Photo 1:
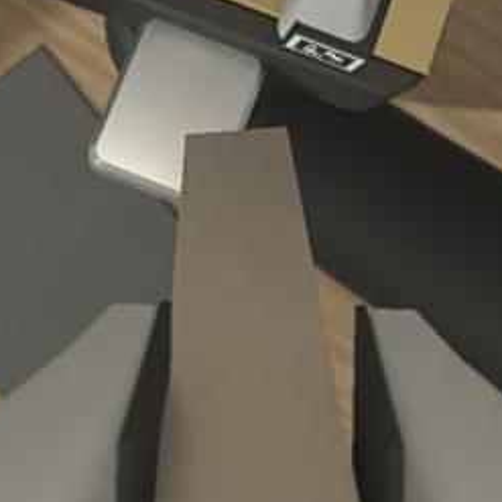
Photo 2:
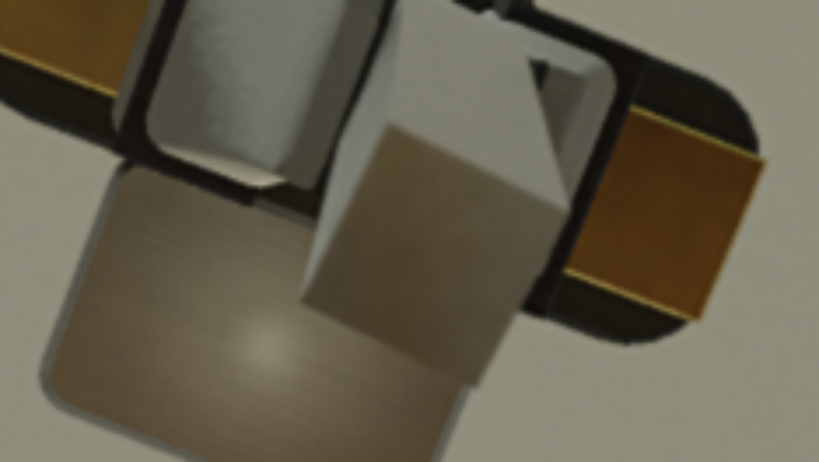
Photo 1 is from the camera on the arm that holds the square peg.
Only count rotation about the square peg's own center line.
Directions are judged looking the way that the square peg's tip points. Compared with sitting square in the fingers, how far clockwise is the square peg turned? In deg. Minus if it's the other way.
-4.7
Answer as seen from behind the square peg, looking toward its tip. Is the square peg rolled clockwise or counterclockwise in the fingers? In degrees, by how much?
4.7° counterclockwise
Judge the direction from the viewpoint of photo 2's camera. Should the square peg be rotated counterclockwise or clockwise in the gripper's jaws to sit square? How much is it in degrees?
4.7° counterclockwise
